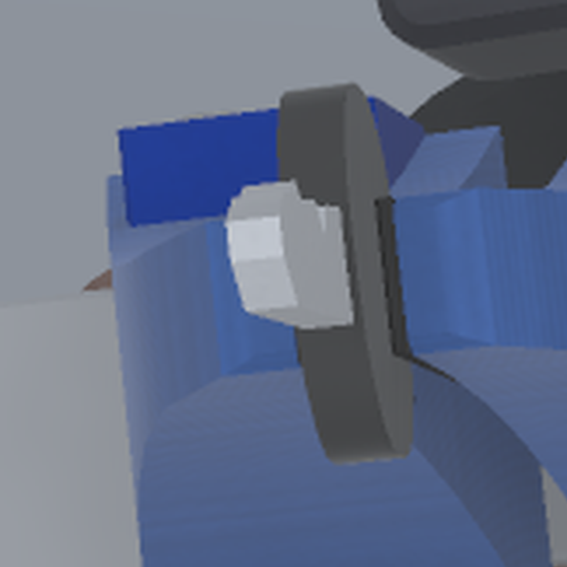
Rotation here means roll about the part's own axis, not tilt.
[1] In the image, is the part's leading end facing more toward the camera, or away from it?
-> Toward
